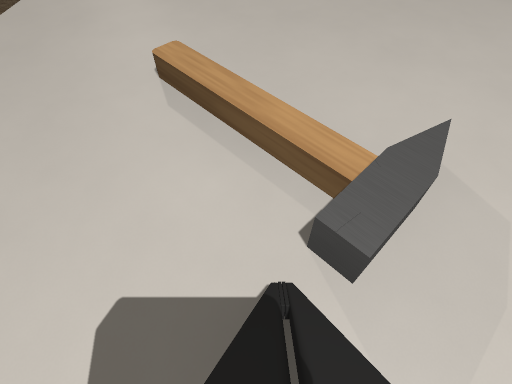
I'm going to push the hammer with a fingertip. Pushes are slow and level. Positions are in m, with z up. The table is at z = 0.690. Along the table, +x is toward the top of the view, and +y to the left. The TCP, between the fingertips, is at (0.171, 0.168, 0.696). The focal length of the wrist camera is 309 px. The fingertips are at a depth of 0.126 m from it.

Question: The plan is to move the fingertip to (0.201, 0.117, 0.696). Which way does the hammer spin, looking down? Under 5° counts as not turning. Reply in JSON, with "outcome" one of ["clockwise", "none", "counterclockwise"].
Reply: {"outcome": "counterclockwise"}

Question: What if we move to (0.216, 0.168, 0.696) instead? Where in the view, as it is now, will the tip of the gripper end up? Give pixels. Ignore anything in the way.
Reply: (276, 198)
